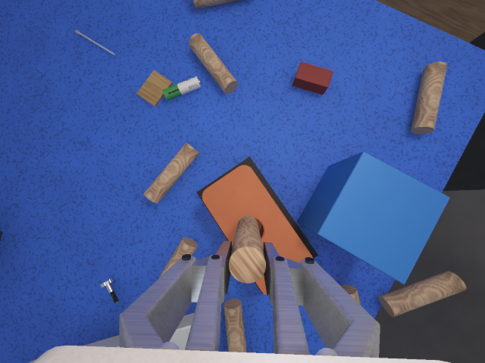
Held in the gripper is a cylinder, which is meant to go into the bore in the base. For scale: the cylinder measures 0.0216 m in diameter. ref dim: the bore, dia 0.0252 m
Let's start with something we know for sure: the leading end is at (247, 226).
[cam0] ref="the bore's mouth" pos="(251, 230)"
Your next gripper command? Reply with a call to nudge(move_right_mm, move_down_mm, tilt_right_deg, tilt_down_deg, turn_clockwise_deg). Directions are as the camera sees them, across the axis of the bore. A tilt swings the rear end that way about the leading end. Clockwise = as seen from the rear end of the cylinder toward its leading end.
nudge(4.1, 5.3, -1, -7, 0)
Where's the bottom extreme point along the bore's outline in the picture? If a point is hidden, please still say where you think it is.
(251, 242)
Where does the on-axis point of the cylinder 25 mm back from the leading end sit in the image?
(247, 233)
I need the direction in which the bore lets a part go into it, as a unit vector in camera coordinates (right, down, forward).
[0.05, 0.08, 1.00]
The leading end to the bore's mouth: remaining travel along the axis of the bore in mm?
Unclear from nearly end-on: about 0 to 22 mm. A side view would settle it.
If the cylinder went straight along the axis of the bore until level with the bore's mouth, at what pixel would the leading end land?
(247, 225)
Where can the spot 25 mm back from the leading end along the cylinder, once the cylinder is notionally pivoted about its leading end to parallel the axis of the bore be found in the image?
(247, 230)
